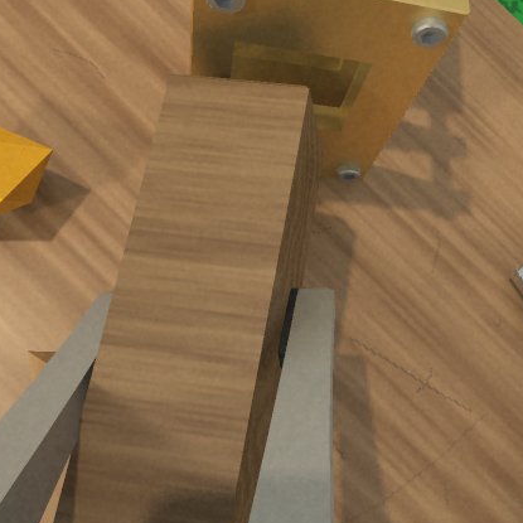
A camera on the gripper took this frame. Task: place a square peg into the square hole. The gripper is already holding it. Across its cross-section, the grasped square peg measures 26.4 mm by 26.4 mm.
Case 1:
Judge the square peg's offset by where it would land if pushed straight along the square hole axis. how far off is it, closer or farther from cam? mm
closer, 1.0 mm
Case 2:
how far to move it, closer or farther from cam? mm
farther, 1.0 mm
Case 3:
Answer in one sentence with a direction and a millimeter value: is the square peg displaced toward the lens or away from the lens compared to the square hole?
It is displaced 1.0 mm toward the lens.
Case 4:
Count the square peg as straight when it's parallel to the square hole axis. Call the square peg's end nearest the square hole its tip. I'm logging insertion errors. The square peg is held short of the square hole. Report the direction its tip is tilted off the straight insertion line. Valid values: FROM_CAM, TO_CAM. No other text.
TO_CAM
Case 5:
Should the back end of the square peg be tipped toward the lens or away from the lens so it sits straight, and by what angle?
Toward the lens, 2°
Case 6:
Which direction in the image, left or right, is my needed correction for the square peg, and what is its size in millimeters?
Right, 7.9 mm
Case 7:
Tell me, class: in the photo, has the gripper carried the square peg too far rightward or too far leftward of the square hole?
It has carried it too far leftward.
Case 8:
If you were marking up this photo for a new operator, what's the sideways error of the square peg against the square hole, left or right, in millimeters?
Left, 7.9 mm
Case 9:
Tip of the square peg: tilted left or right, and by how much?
Right by 8°
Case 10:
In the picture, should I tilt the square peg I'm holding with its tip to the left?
Yes
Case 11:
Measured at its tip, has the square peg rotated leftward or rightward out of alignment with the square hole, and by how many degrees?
Rightward, 8°
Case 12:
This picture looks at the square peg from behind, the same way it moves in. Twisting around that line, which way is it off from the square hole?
Counterclockwise.
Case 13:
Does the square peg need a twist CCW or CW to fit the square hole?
It needs an 18° twist CW.
